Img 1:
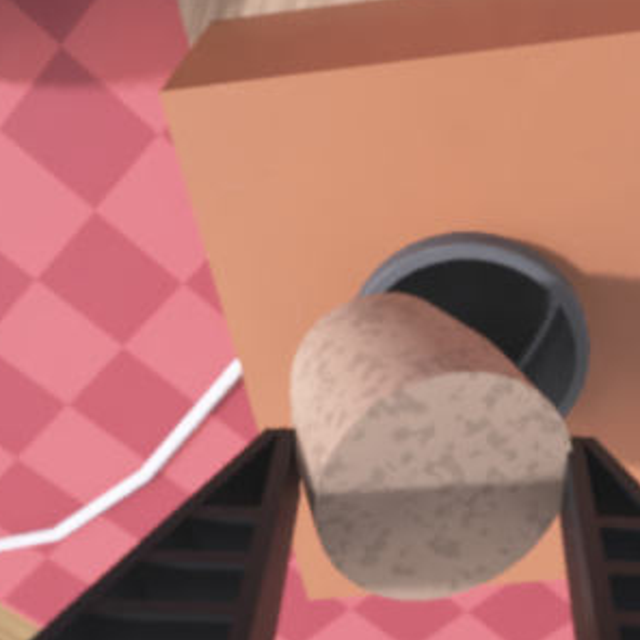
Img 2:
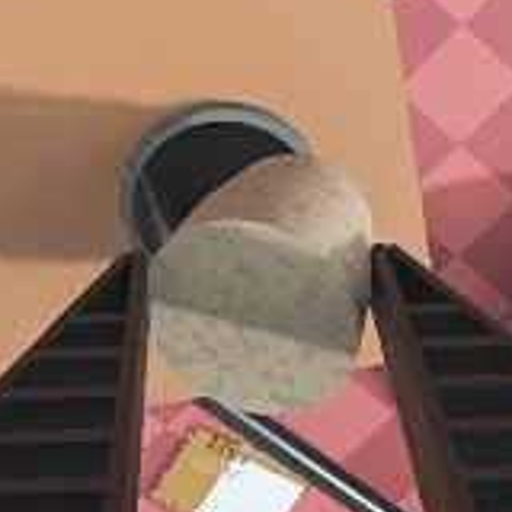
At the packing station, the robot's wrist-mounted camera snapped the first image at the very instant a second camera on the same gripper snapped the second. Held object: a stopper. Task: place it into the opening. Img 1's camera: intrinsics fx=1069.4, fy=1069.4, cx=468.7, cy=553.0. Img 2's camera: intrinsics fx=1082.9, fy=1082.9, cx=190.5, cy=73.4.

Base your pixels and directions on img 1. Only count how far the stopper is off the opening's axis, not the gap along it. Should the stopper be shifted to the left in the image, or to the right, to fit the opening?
It should be shifted to the right.
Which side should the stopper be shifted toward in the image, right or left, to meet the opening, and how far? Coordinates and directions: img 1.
Right, 12.5 mm
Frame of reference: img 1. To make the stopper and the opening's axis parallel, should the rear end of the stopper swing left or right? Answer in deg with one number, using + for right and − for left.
-20.2
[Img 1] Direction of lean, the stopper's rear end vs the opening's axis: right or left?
Right
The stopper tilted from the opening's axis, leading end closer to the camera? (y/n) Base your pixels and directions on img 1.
No
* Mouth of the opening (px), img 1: (467, 360)
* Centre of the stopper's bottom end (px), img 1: (378, 376)
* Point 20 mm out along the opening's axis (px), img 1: (465, 438)
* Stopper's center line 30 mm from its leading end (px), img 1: (447, 493)
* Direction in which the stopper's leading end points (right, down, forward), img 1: [-0.34, -0.59, 0.73]
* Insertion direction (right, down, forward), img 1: [0.01, -0.65, 0.76]
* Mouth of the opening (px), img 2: (223, 205)
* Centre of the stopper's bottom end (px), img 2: (298, 221)
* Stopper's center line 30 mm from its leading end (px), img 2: (248, 319)
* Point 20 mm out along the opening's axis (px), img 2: (228, 262)
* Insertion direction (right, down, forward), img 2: [-0.02, -0.33, 0.95]
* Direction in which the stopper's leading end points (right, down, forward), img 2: [0.33, -0.35, 0.88]
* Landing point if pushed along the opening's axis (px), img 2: (294, 205)
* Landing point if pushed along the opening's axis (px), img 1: (381, 354)
